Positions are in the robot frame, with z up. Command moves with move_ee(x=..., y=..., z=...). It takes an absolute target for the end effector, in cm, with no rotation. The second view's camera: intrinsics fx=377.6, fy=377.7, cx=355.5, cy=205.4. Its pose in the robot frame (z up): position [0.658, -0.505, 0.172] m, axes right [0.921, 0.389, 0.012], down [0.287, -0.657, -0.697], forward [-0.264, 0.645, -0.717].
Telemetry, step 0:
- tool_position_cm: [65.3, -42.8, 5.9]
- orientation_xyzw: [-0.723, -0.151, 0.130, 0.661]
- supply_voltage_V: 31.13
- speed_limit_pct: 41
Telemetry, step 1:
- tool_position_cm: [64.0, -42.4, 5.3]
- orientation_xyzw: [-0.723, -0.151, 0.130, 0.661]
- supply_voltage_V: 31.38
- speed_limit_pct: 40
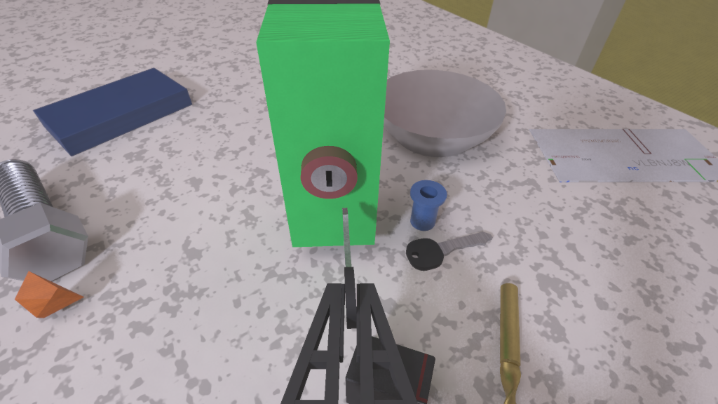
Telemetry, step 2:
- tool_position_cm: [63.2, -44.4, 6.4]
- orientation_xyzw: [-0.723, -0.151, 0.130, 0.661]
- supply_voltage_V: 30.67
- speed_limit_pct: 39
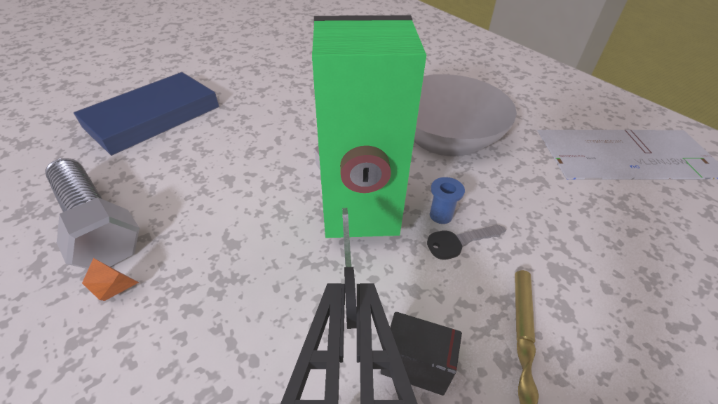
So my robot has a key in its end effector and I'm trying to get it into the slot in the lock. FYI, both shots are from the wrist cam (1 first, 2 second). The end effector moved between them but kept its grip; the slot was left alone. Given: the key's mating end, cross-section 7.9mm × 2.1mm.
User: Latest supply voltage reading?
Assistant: 30.67 V

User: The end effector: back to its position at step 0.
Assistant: move_ee(x=65.3, y=-42.8, z=5.9)

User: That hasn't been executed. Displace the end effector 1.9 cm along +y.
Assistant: move_ee(x=63.2, y=-42.5, z=6.4)
